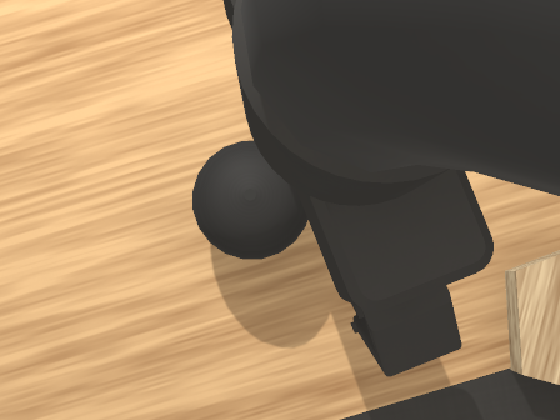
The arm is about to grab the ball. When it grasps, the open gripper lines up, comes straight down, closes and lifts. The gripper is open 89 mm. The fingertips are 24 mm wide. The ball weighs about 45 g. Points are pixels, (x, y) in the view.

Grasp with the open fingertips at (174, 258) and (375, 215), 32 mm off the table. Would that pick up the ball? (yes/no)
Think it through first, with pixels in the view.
Way in: clear.
The fingers overlap it by 19 mm from their tips.
Width at the pads: 48 mm
Once gripped, the pads press on it about 15° from head-on.
Weight: about 45 g
Center of mass: (252, 200), 15 mm horizontally from the middle of where it's gripped
The pads can hold that.
Answer: yes
